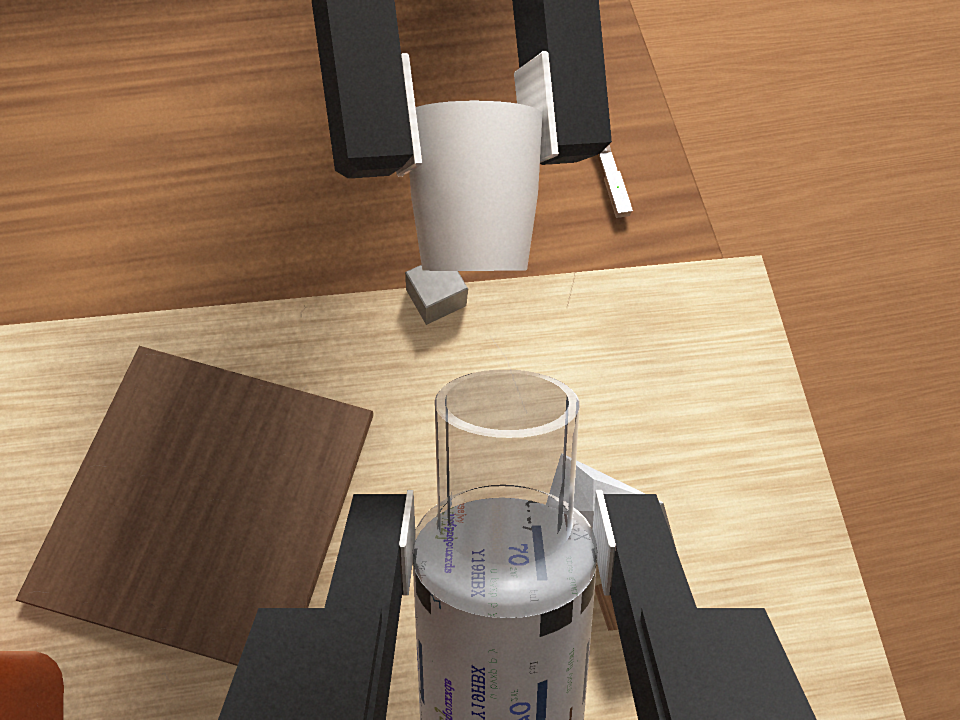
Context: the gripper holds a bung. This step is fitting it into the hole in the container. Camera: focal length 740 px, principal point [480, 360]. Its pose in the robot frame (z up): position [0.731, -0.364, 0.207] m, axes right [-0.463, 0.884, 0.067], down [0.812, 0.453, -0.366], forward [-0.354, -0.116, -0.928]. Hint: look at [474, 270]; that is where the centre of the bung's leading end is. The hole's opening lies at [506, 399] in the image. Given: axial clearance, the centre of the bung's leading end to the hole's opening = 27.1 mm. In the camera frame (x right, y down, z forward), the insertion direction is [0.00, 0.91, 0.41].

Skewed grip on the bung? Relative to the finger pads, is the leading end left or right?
left
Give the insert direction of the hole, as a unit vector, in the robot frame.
[0.59, 0.37, -0.72]
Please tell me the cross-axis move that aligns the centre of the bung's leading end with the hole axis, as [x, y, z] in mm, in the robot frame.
[-0.3, 7.2, 3.4]
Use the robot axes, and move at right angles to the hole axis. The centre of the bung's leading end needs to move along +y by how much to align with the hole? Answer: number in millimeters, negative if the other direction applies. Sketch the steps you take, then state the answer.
Move right ≈ 6.8 mm, along [-0.45, 0.89, 0.08]
Move farther from the camera ≈ -4.1 mm, along [-0.67, -0.28, -0.69]
y: 6.8 × 0.89 + -4.1 × -0.28 = 7.2 mm
Final answer: 7.2
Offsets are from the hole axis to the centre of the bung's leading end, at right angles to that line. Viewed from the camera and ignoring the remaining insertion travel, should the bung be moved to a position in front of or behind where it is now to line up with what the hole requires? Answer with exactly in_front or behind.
in_front
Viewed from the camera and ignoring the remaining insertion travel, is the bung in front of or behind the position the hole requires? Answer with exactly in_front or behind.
behind
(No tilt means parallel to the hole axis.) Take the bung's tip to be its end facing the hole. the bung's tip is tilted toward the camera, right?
yes
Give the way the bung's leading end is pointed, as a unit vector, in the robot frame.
[0.76, 0.44, -0.48]
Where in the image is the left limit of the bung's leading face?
[422, 270]
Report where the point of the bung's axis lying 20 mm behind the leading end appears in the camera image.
[474, 168]
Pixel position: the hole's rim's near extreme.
[507, 430]
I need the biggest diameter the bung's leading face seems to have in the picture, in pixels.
104
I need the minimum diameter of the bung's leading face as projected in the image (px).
2
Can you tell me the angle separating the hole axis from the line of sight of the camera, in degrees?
63
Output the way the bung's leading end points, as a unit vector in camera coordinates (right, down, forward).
[0.00, 0.99, 0.13]
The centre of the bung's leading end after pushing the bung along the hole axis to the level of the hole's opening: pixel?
[475, 390]
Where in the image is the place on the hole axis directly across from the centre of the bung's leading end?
[508, 276]
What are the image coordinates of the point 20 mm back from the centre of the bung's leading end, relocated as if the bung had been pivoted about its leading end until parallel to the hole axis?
[474, 169]
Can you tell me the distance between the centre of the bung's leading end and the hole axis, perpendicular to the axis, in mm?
7.9
